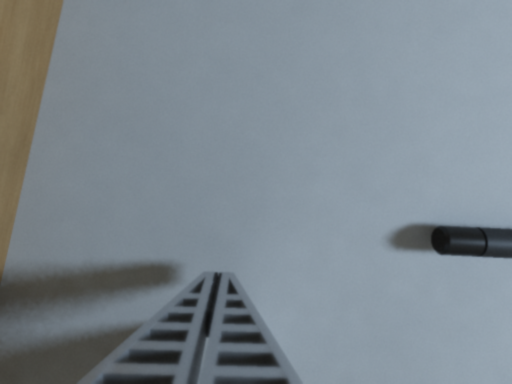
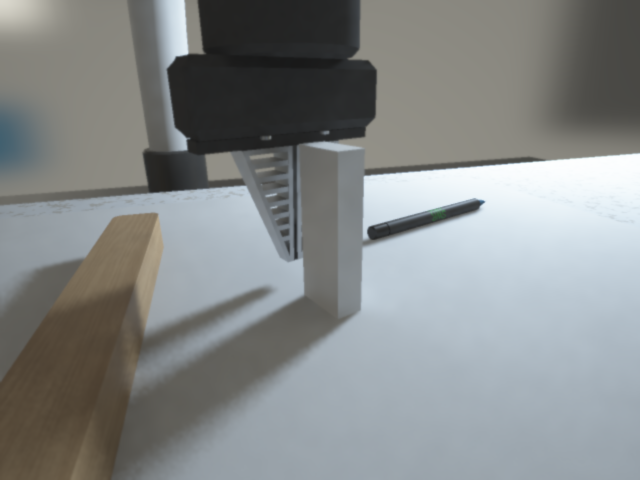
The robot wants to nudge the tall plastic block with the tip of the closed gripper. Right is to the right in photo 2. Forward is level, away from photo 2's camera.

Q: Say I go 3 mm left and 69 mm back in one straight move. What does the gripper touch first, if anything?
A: The tall plastic block
